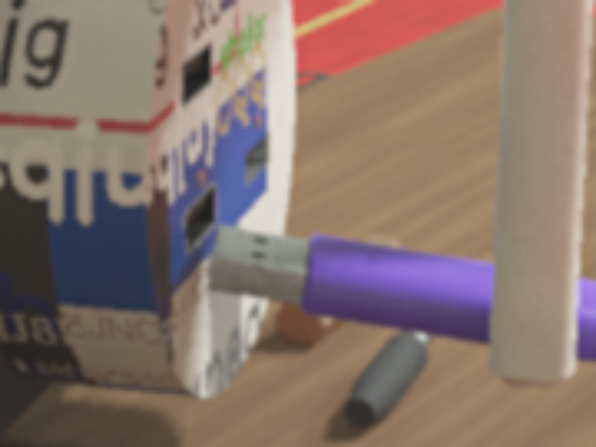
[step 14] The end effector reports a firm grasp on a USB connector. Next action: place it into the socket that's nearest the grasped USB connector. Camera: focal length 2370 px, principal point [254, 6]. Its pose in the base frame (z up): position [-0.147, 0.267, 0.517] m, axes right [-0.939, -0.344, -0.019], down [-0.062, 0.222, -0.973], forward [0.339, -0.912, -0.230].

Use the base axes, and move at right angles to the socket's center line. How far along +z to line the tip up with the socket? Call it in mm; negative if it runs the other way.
3.5

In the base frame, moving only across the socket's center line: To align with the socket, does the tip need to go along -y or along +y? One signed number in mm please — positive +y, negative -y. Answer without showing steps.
-4.3

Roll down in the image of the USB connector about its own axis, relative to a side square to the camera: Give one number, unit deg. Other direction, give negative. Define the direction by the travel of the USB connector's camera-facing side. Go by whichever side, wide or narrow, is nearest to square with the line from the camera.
20.9

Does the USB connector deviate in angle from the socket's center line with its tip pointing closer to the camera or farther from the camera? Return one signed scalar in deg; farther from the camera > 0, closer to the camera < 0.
-16.2

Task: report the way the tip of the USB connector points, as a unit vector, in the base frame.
[0.94, 0.30, 0.18]

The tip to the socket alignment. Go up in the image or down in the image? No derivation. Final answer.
Up

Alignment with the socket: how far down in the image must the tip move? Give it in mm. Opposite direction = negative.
-4.7

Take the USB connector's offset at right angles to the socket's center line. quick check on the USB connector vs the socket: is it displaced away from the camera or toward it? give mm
toward the camera, 2.9 mm

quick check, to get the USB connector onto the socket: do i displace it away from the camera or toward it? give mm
away from the camera, 2.9 mm

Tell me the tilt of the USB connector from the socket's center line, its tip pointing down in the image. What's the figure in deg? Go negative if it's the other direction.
-5.4

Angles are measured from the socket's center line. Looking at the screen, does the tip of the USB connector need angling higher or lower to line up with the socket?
Lower

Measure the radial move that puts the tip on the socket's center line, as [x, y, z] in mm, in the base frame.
[0.3, -4.3, 3.5]
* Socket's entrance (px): [200, 217]
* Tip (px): [212, 256]
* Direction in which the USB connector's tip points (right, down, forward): [-0.99, -0.17, 0.00]
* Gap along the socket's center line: 2.8 mm
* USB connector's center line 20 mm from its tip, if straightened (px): [366, 268]
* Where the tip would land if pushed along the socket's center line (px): [191, 254]
